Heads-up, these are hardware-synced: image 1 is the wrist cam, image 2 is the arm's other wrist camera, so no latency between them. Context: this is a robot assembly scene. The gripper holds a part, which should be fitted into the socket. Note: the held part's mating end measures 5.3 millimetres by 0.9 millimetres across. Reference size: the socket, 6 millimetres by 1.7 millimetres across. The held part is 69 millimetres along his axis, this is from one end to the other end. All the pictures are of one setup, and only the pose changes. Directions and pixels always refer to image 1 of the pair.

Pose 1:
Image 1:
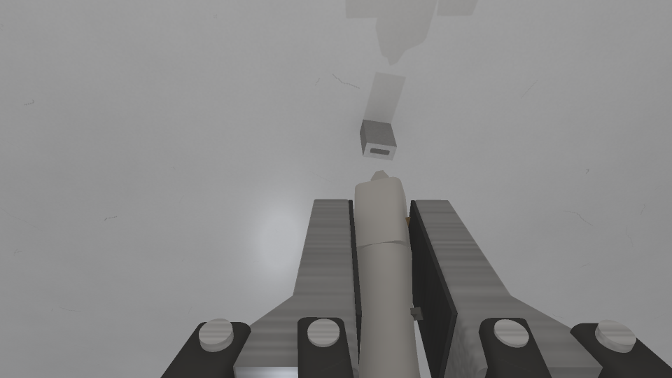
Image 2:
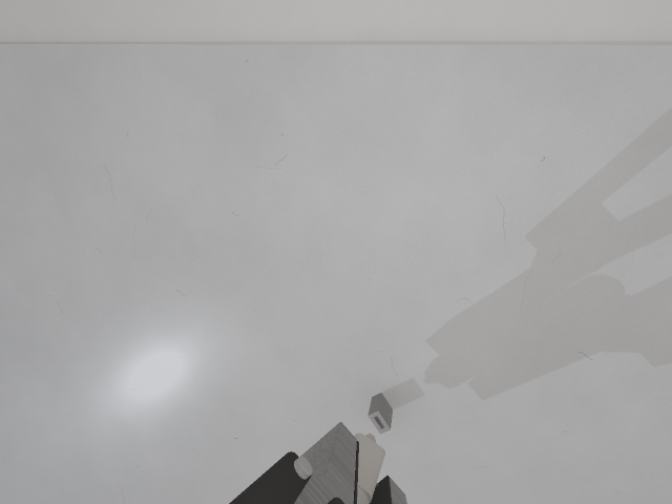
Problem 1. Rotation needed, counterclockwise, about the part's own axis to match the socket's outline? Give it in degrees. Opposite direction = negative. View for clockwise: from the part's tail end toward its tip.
-29
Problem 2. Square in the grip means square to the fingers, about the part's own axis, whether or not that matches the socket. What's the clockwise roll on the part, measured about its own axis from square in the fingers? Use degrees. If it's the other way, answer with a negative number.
-19
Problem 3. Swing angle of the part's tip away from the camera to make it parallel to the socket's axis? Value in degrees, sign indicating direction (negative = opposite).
+5
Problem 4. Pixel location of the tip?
x=379, y=171
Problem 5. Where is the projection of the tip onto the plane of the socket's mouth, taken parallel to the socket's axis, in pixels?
x=376, y=157

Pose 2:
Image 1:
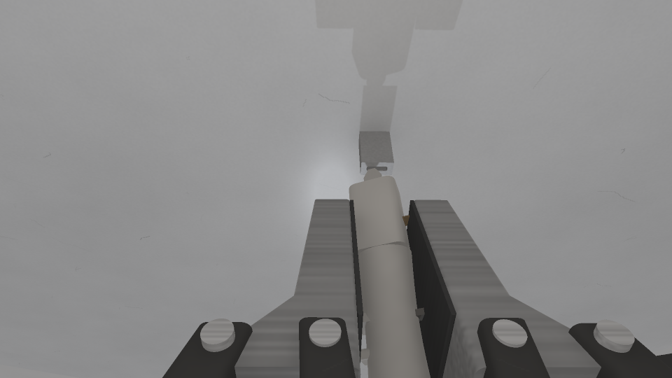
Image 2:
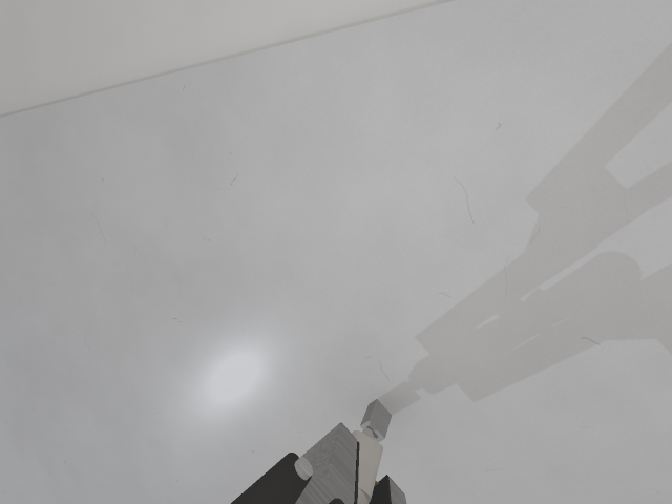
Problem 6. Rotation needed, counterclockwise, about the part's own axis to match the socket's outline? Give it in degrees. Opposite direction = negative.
-20
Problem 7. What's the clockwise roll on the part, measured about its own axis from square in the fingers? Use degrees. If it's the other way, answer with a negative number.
-20
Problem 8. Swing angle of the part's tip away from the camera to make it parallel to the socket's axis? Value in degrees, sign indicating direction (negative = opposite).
0
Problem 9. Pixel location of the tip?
x=371, y=169
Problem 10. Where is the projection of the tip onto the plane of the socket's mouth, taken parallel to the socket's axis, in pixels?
x=371, y=168
